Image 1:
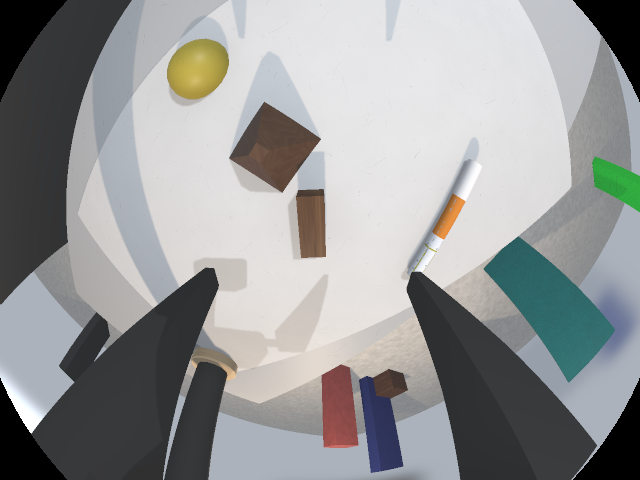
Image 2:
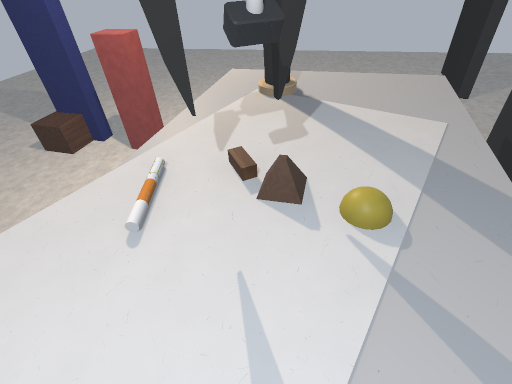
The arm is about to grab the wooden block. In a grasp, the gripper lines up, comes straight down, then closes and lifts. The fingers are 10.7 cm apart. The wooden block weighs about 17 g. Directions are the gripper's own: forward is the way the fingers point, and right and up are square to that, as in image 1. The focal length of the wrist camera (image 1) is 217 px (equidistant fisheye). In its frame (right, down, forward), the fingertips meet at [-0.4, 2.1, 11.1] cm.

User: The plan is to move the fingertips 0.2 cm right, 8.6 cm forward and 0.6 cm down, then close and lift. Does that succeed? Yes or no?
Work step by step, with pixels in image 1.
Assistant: Open fingertips: [256, 224] and [375, 226]
Their height above the table: 1.5 cm
Way in: clear.
The fingers overlap it by 0.7 cm from their tips.
Width at the pads: 2.3 cm
Once gripped, the pads press on it head-on.
Weight: about 17 g
Center of mass: [312, 223], 0.1 cm horizontally from the middle of where it's gripped
The pads can hold that.
Answer: Yes

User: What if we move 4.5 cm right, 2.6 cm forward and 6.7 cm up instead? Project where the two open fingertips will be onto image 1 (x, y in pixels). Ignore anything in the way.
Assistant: [299, 141] and [474, 162]

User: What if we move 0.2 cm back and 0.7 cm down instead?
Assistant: [218, 288] and [406, 291]

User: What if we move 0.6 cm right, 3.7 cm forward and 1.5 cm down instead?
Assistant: [247, 262] and [394, 264]

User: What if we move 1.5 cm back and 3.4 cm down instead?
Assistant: [223, 335] and [400, 337]
